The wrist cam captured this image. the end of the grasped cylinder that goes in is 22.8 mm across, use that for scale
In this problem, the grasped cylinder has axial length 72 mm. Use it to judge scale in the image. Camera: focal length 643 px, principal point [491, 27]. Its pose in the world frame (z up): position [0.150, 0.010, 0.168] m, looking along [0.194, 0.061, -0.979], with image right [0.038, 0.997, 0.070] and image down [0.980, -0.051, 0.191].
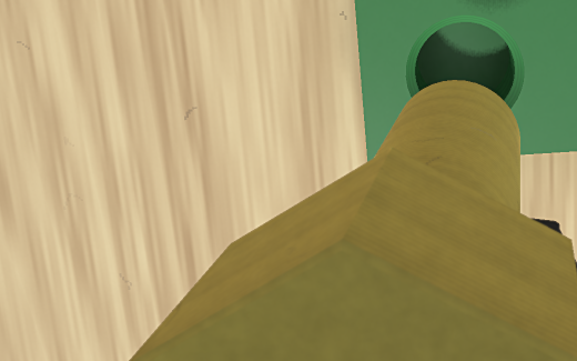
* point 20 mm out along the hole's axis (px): [468, 99]
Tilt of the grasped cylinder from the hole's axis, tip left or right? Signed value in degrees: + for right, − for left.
+7
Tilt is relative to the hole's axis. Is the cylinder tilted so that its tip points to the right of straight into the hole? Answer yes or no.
yes
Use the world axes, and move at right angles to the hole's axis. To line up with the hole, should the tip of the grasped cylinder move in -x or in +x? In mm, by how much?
-x, 3.6 mm
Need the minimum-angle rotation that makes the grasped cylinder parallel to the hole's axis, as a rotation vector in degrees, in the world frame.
[-7, 1, 0]
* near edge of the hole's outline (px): [461, 24]
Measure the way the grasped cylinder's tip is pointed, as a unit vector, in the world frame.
[0.01, 0.11, -0.99]
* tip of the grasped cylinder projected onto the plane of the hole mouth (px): [455, 89]
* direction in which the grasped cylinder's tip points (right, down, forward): [0.05, -0.18, 0.98]
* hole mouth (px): [465, 73]
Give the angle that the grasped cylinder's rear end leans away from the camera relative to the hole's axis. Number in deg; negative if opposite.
-1
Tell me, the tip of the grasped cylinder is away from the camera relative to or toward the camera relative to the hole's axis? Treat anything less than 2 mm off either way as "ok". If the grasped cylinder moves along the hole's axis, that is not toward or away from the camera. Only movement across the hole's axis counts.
away
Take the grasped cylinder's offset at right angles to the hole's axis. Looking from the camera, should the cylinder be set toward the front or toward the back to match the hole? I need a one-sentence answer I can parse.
It should be set toward the front.
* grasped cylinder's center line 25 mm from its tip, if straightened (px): [461, 200]
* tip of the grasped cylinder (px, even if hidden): [458, 137]
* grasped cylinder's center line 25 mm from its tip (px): [441, 198]
